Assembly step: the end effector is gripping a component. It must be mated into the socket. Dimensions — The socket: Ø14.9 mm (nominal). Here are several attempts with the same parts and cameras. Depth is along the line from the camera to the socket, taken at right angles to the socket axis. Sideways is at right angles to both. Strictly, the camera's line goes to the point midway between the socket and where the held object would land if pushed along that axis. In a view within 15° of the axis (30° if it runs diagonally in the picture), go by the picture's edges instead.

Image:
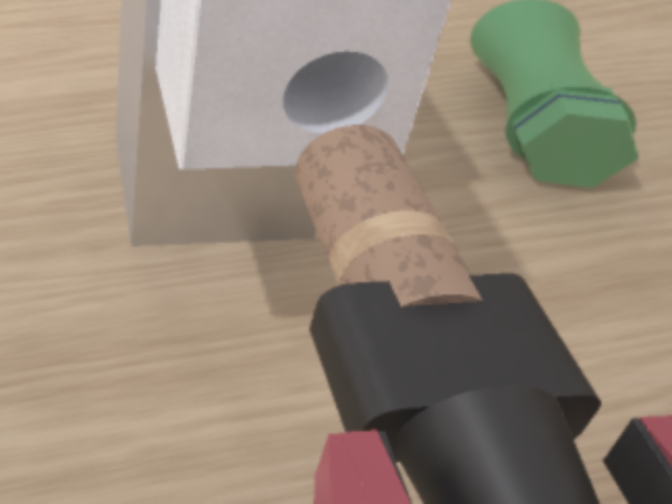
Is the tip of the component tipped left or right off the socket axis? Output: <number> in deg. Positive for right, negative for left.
0
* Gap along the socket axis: 1.20 cm

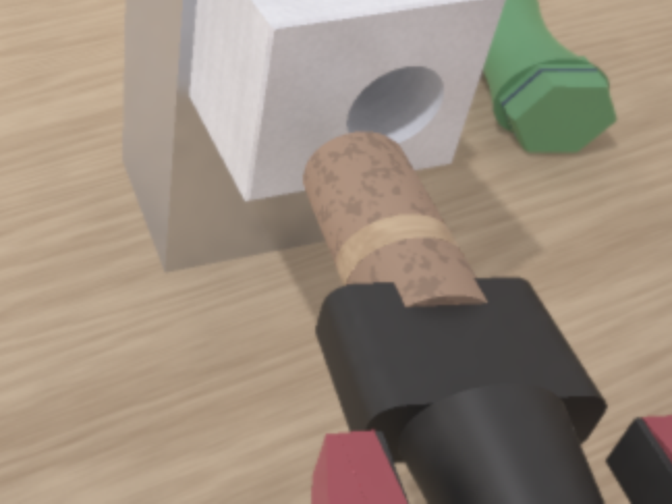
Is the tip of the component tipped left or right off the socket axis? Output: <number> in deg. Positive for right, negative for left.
+7
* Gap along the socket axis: 0.94 cm

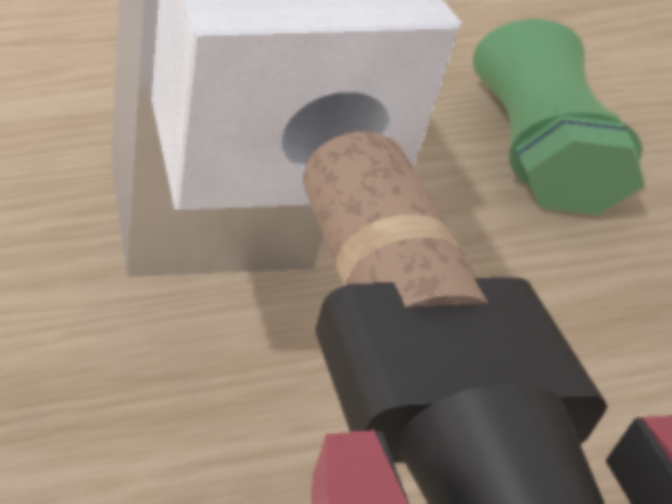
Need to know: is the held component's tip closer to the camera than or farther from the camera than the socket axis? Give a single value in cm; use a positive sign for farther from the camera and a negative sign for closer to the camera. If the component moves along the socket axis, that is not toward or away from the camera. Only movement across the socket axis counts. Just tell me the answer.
0.00
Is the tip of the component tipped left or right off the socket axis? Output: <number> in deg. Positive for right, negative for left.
0
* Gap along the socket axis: 0.64 cm
